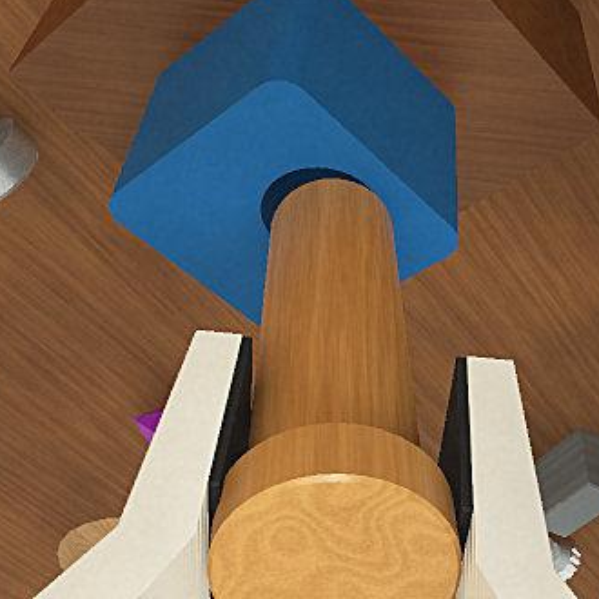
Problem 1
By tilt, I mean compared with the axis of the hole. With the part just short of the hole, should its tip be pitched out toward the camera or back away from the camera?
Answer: Out toward the camera

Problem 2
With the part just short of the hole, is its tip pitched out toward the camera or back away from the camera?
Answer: Back away from the camera

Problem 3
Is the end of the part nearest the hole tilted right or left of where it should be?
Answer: left

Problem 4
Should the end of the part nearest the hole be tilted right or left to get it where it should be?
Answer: right
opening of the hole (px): [321, 214]
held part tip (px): [331, 233]
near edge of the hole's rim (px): [326, 168]
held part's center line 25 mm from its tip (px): [332, 318]
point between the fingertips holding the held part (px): [348, 410]
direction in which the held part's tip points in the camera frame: [-0.03, -0.43, 0.90]
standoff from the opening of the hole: 4.5 mm
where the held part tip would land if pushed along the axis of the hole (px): [334, 215]
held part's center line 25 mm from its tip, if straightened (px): [317, 348]
